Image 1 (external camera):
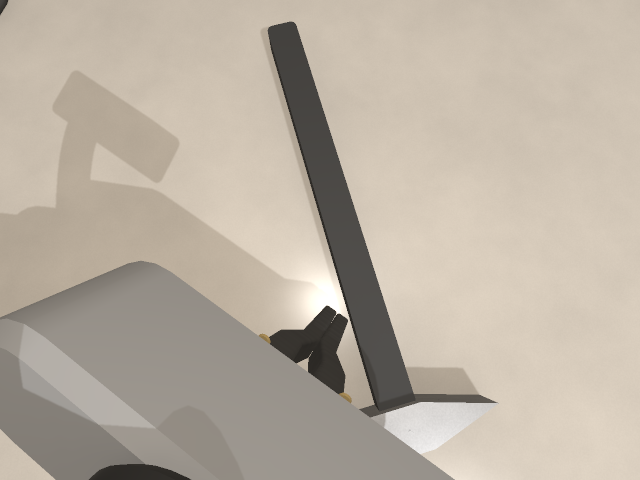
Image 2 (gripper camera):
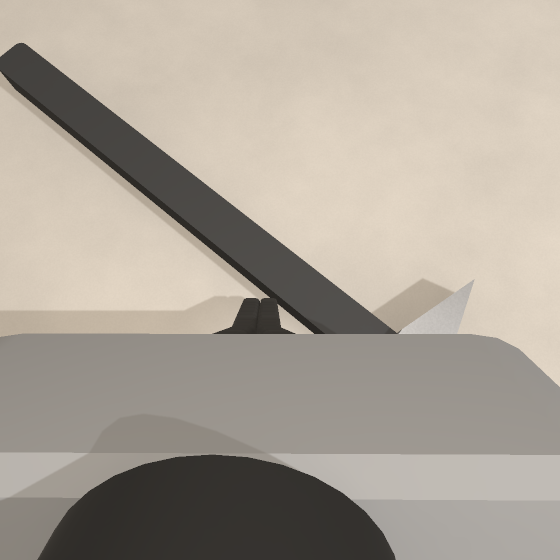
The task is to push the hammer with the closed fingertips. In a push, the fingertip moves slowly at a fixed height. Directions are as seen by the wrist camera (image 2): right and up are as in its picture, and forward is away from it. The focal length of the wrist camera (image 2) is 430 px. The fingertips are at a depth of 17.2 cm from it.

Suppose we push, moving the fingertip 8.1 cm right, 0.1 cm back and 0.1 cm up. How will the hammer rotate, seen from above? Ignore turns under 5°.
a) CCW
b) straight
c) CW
c

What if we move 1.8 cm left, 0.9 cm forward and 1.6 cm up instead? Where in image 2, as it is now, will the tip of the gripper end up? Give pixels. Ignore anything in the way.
[218, 274]
